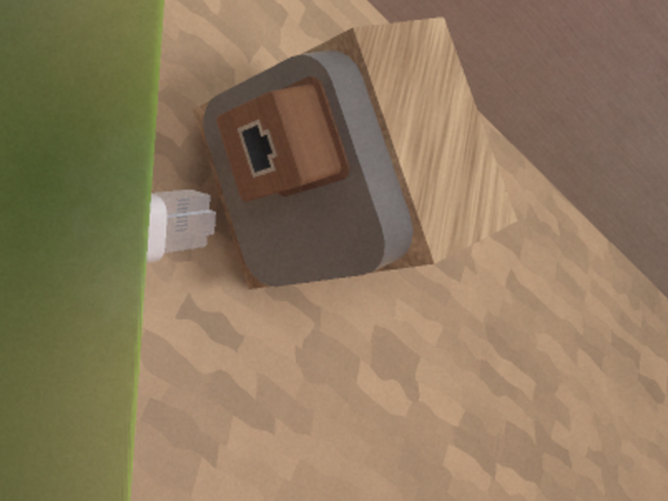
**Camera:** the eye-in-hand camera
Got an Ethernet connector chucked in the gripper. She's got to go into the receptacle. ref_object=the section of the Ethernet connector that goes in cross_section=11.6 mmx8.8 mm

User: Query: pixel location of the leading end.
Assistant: (199, 217)

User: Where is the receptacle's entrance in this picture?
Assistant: (256, 149)

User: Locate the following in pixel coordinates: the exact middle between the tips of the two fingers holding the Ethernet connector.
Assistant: (92, 225)

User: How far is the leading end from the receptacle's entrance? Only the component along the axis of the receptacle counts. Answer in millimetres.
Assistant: 34 mm

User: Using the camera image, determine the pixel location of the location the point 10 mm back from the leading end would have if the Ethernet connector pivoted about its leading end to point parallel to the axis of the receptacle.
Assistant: (164, 228)

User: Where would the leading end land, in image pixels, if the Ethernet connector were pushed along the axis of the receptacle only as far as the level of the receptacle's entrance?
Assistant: (298, 185)

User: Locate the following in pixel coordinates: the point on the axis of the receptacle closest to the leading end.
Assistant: (157, 174)

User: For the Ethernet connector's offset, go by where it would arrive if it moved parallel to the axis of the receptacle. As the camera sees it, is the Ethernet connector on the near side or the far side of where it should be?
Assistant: the near side

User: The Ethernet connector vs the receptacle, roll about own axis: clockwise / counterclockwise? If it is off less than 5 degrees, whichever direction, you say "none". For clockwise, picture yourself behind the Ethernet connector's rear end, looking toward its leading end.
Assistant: clockwise

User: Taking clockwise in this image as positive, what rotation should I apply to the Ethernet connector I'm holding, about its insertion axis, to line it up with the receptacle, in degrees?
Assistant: -23°

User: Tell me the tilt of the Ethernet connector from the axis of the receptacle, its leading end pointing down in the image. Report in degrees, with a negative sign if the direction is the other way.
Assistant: 8

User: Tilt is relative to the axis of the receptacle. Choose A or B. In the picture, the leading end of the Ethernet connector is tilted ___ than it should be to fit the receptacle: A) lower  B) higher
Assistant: A

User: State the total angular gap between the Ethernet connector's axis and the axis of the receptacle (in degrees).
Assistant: 9 degrees
